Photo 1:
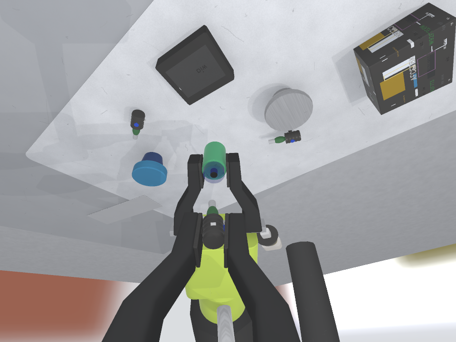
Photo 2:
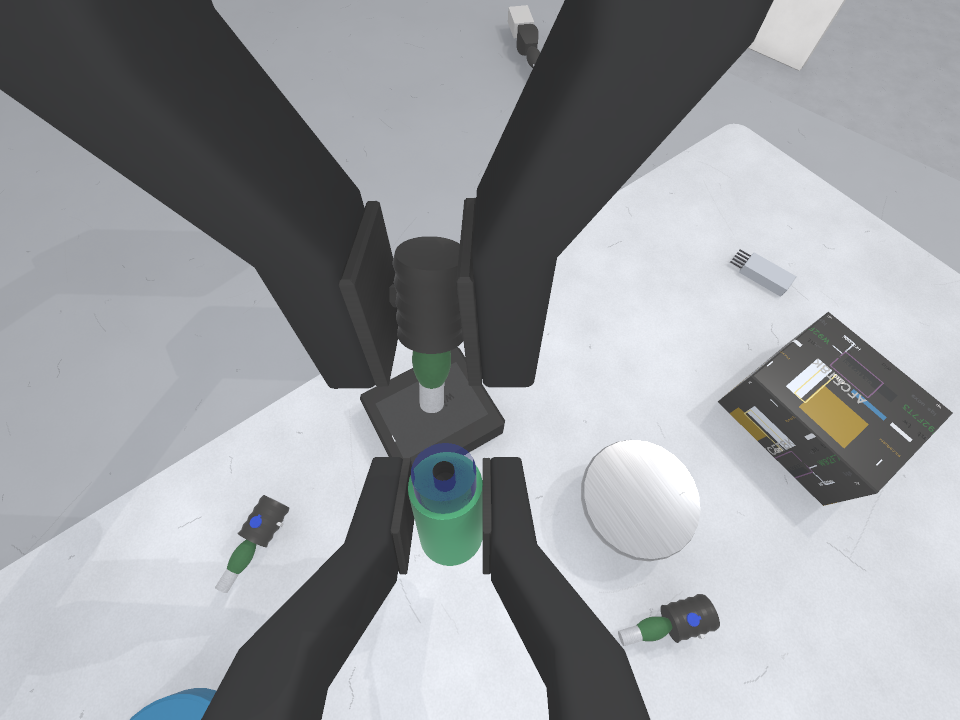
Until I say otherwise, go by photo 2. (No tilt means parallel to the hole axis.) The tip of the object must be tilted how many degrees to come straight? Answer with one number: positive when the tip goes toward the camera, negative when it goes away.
-5°
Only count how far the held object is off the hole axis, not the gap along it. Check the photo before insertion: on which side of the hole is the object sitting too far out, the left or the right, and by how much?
The left, 1 mm
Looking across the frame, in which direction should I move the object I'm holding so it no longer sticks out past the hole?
To the right.
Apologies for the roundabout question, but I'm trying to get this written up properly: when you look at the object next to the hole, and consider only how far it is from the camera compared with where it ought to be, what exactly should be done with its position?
Move it farther from the camera
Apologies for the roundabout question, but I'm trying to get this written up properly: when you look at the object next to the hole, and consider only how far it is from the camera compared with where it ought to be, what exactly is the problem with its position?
It's too close to the camera
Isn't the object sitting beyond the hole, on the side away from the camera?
No
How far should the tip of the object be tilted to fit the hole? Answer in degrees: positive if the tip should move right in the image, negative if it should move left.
+5°
